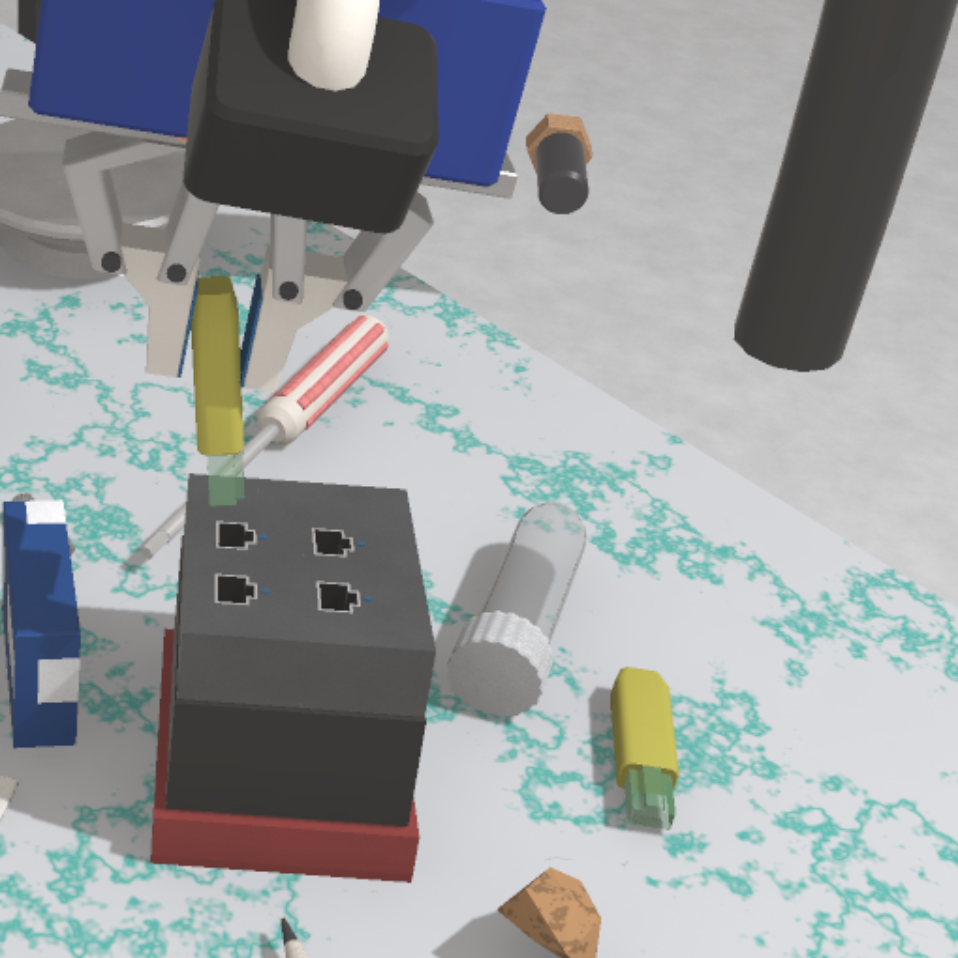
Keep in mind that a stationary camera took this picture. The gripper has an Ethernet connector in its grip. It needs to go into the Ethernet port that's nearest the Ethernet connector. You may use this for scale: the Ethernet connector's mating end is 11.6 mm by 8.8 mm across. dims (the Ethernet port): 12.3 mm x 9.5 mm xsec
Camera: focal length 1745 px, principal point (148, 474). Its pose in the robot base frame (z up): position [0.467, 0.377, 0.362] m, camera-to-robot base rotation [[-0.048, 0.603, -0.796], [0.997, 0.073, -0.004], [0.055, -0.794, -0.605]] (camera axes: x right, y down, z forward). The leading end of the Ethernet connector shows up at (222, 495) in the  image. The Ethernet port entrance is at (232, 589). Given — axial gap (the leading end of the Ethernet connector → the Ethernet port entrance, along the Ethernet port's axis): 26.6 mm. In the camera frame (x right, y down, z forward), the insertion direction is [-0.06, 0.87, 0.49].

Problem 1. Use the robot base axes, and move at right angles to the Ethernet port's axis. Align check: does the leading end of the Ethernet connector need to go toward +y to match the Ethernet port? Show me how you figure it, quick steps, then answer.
Move to the right ≈ 4.7 mm, along [0.05, 1.00, 0.01]
Move away from the viewer ≈ -1.6 mm, along [-0.99, 0.05, -0.14]
y: 4.7 × 1.0 + -1.6 × 0.05 = 4.6 mm
=> Yes
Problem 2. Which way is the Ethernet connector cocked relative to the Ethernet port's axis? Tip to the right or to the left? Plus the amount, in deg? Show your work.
Tip at (222, 495)
50 mm back along its center line: (214, 309)
If it were straight, that would be at (239, 312)
The difference has a component of 25.9 px to the left
At about 4.21 px/mm, that's 25.9 / 4.21 = 6.2 mm
Its back end leans asin(6.2 / 50) = 7° that way, so its tip points to the right
=> Right, 7°
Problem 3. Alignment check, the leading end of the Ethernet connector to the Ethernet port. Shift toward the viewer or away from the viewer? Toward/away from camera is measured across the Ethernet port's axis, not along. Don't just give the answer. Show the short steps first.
Tip at (222, 495), Ethernet port at (232, 589)
Gap along the axis ≈ 26.6 mm
Pushed straight in, it lands at (214, 584)
Its miss has a component of 3.3 px away from the viewer
Scale that way ≈ 2.09 px/mm
Offset = 3.3 / 2.09 = 1.6 mm
=> Toward
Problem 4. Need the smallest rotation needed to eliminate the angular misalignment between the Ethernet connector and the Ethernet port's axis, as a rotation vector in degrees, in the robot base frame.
[-7, 2, -1]
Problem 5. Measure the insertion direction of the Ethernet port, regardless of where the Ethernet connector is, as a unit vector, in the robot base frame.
[0.14, 0.00, -0.99]
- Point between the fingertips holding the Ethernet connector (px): (210, 369)
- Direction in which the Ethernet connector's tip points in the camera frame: [0.06, 0.89, 0.46]
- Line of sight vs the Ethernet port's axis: 57°
